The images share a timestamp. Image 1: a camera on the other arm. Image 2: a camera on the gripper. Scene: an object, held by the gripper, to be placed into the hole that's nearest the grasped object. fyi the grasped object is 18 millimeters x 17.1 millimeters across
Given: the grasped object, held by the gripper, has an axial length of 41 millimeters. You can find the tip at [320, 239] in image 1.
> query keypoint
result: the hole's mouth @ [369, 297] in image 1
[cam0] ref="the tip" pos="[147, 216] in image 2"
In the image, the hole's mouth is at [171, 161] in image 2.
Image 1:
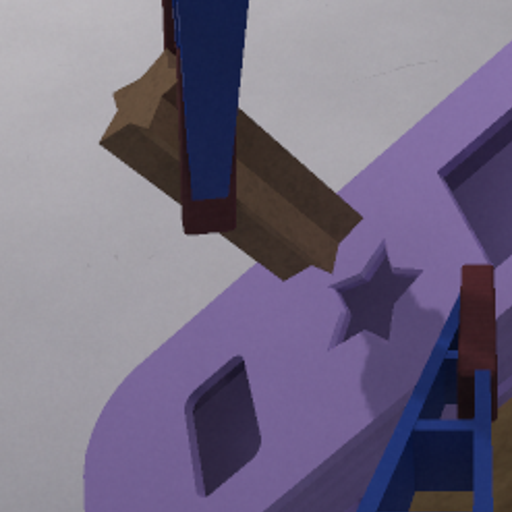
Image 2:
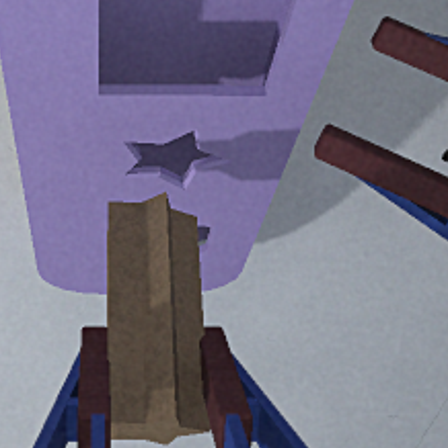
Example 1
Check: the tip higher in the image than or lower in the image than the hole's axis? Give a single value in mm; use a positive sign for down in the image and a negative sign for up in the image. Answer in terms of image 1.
-3.2
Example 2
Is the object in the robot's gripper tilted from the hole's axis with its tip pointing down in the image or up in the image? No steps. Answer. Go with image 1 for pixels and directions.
Down
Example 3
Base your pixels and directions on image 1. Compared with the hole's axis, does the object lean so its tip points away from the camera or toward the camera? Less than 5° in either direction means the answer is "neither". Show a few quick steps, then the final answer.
If it were straight, the object would be seen about 55° from end-on
It's seen about 54° from end-on
Its tail end leans 55 - 54 = 1° toward the camera, so its tip points away from the camera
Final answer: neither
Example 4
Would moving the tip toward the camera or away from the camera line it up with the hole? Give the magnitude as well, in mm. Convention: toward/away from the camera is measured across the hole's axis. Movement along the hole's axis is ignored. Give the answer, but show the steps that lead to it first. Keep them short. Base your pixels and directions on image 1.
Image 1: tip at [320, 239], hole at [369, 297]
Image 2: tip at [147, 216], hole at [171, 161]
Let g be the gap along the axis, d the offset away from image 1's camera, and s the offset downward in image 1
s ≈ -3.2 mm
In image 1 it looks 12.8 mm out along the axis: 0.77 g + 0.64 d + 0.01 s = 12.8
In image 2 it looks -5.1 mm across the axis (right is positive): -0.96 d + 0.28 s = -5.1
Solving: g = 13.0 mm, d = 4.4 mm
Final answer: Toward, 4.4 mm
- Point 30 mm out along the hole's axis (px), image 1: [250, 214]
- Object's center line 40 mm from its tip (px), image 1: [150, 101]
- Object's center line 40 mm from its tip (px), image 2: [153, 423]
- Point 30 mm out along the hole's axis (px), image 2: [177, 301]
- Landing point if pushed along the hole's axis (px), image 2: [145, 157]
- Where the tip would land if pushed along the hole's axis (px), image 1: [367, 273]
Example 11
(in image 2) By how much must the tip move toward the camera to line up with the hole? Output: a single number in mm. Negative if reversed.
-1.8
